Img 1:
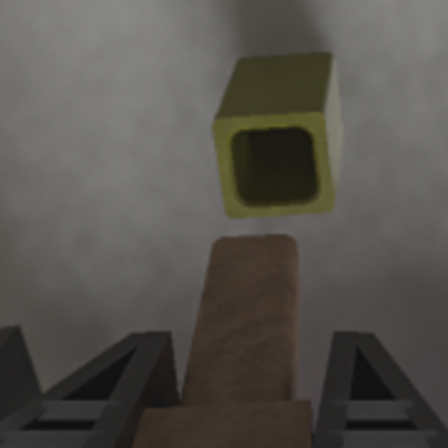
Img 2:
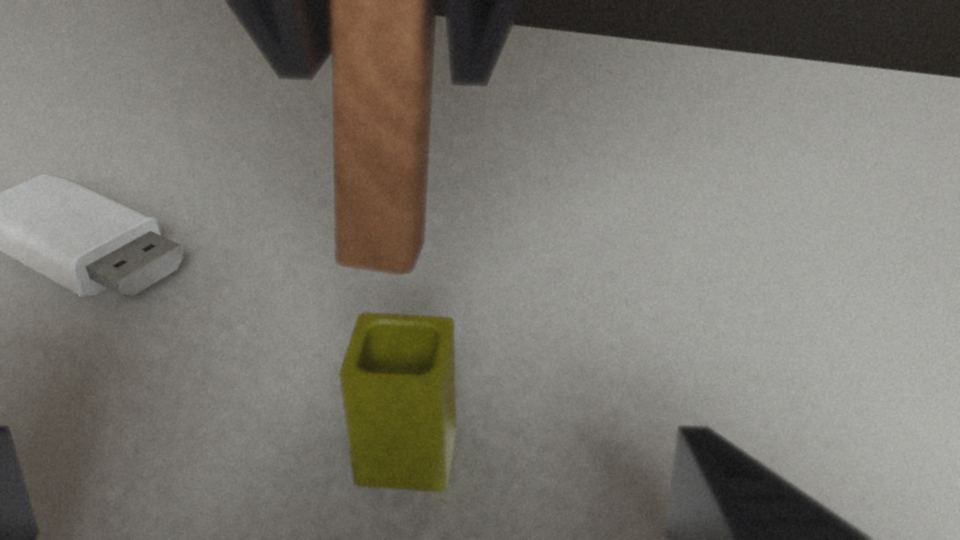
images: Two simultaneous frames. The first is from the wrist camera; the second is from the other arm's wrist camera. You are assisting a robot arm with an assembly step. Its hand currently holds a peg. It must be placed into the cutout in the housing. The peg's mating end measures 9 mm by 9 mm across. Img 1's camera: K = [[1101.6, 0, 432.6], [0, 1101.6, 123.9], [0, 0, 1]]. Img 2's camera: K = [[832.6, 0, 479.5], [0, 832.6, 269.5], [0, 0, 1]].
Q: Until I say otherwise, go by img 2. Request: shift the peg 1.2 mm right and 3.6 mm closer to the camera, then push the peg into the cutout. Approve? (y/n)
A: No. That move goes the wrong way. Swing the peg's back end 5° left and 2° closer to the camera, pivoting on its leading end. Turn it 3° counterclockwise, as seen from its back end. Move the peg 1.2 mm right and 3.6 mm farther from the camera. Then slide it straight in.

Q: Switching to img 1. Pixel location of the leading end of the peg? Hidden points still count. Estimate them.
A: (256, 273)

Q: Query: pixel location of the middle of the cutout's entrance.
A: (274, 166)

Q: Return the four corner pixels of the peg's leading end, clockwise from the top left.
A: (209, 237), (297, 233), (301, 309), (216, 313)

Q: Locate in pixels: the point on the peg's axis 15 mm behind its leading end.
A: (247, 349)

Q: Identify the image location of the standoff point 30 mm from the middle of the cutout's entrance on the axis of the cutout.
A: (240, 306)

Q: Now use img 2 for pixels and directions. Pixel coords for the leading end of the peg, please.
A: (381, 249)

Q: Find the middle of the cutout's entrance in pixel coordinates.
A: (398, 346)

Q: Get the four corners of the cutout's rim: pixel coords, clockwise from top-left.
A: (369, 320), (440, 324), (430, 374), (354, 369)

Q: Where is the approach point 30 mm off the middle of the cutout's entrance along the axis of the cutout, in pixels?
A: (383, 140)

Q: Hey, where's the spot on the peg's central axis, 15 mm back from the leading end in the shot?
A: (383, 129)

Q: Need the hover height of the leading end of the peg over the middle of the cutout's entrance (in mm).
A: 17.9

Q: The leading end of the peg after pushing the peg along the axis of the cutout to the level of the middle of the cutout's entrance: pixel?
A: (390, 365)

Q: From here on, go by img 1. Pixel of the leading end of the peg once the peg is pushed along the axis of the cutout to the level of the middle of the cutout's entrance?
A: (274, 195)

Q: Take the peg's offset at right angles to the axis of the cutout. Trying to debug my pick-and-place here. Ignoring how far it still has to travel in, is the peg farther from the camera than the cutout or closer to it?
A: Farther

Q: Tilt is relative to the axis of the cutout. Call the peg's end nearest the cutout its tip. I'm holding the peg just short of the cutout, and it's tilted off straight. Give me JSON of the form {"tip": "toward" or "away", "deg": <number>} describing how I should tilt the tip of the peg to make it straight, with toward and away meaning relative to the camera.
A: {"tip": "toward", "deg": 4}

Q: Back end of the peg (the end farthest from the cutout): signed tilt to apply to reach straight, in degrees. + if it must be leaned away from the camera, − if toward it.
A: 4°
